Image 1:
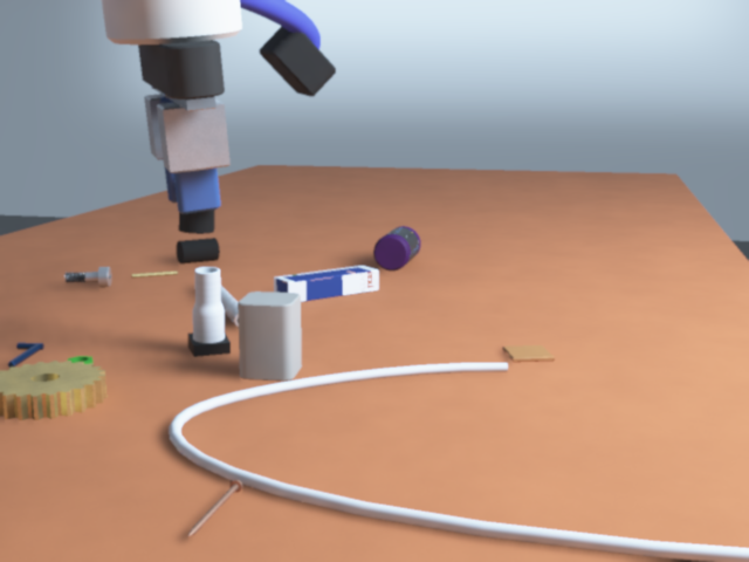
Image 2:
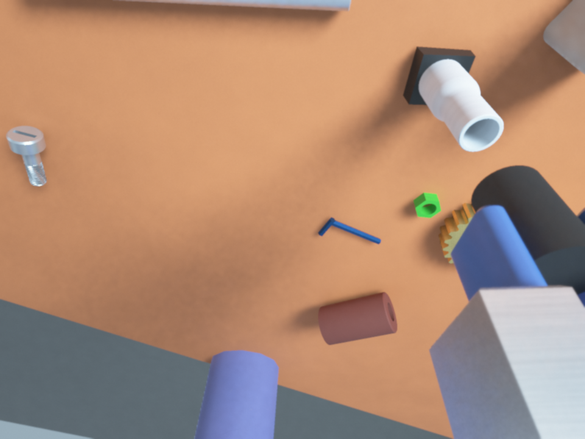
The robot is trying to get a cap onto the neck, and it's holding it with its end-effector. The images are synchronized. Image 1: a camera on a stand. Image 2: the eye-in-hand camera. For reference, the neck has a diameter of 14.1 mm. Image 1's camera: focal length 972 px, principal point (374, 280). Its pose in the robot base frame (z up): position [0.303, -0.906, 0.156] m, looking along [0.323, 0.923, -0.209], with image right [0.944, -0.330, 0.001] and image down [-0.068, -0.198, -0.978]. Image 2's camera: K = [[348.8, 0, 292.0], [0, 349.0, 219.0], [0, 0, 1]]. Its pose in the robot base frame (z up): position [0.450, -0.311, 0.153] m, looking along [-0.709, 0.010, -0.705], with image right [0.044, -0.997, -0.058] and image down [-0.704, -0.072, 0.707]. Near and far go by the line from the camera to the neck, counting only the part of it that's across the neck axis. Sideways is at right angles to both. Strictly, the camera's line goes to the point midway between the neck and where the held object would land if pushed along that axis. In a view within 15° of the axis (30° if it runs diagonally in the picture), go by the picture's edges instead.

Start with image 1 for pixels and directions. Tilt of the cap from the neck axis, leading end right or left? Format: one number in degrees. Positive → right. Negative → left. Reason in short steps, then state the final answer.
Leading end at (196, 231)
10 mm back along its center line: (197, 213)
If it were straight, that would be at (196, 213)
The difference has a component of 0.9 px right
At about 1.85 px/mm, that's 0.9 / 1.85 = 0.5 mm
Its rear end leans asin(0.5 / 10) = 3° that way, so its leading end points left
Final answer: -3

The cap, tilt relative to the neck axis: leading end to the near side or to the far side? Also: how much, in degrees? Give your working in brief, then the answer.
If it were straight, the cap would be seen about 76° from end-on
It's seen about 81° from end-on
Its rear end leans 81 - 76 = 5° to the far side, so its leading end points to the near side
Final answer: Near side, 5°

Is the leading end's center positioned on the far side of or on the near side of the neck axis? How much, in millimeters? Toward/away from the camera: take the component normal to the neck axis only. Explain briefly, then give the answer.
Image 1: leading end at (196, 231), neck at (207, 270)
Image 2: leading end at (505, 192), neck at (481, 134)
Let g be the gap along the axis, d the offset away from image 1's camera, and s the offset to the right in image 1
s ≈ -5.5 mm
In image 1 it looks 21.6 mm out along the axis: 0.96 g + 0.28 d = 21.6
In image 2 it looks 18.3 mm out along the axis: 0.67 g - 0.63 d - 0.39 s = 18.3
Solving: g = 22.9 mm, d = -1.3 mm
Final answer: Near side, 1.3 mm

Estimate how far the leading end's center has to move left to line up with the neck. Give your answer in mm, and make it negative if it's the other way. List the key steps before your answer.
Leading end at (196, 231), neck at (207, 270)
Gap along the axis ≈ 22.9 mm
Pushed straight on, it lands at (197, 270)
Its miss has a component of 10.0 px left
Scale that way ≈ 1.81 px/mm
Offset = 10.0 / 1.81 = 5.5 mm
Final answer: -5.5
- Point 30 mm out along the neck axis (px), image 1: (206, 218)
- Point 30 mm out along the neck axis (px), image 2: (526, 193)
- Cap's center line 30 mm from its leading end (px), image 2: (558, 270)
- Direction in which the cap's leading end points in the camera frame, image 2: [0.04, -0.66, 0.75]
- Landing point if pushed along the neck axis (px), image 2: (474, 148)
